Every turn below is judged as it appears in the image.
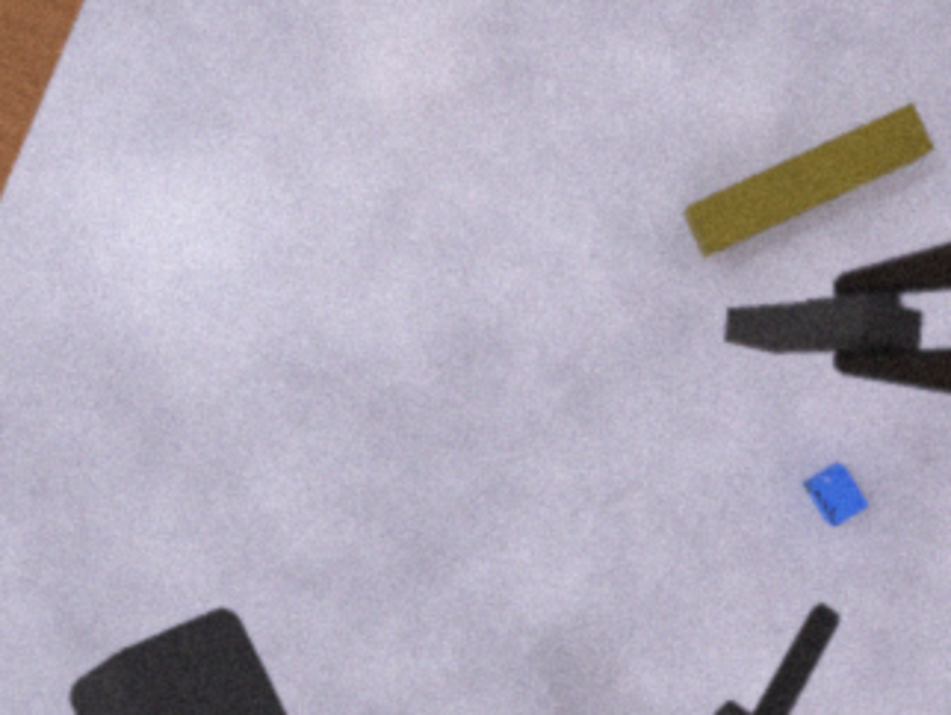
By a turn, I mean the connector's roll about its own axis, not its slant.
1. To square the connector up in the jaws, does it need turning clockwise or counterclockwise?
counterclockwise
